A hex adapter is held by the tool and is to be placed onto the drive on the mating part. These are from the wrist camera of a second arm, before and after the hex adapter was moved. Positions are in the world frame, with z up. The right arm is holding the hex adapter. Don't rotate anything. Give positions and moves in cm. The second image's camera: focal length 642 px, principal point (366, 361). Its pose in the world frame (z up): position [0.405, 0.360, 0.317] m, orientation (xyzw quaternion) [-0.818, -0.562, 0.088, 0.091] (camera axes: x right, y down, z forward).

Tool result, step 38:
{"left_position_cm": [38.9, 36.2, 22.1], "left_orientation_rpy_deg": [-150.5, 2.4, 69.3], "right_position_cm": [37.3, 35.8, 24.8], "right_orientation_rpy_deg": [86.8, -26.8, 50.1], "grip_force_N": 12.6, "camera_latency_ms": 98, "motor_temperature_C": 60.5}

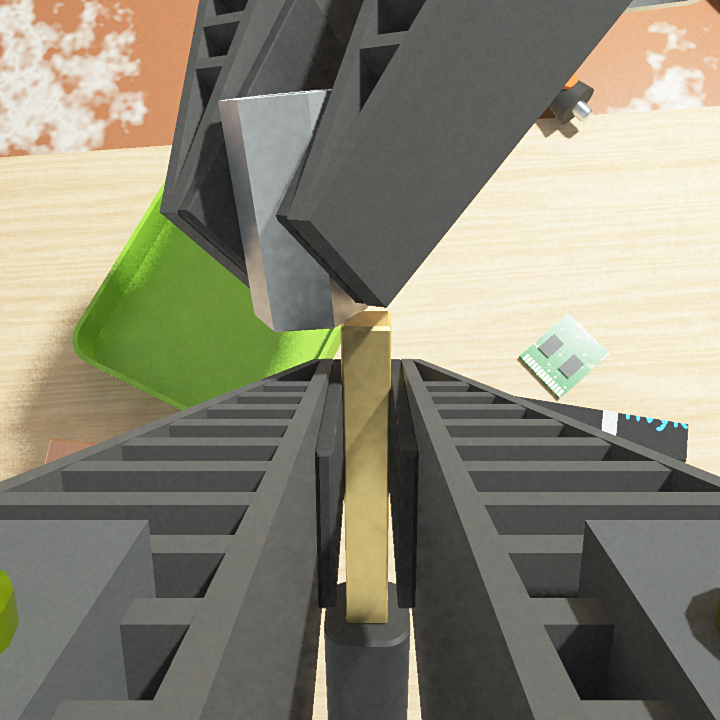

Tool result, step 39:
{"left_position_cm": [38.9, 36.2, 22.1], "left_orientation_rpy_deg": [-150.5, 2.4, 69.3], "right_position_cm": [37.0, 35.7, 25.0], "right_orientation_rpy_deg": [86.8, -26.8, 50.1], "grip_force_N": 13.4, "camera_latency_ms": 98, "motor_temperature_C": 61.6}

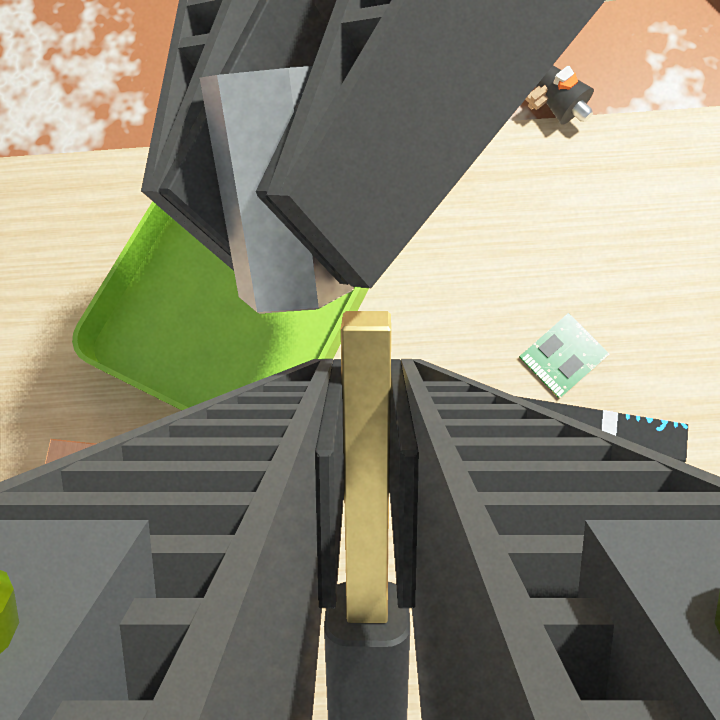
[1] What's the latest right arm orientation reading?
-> [86.8, -26.8, 50.1]

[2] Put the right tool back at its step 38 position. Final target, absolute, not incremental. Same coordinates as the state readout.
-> [37.3, 35.8, 24.8]
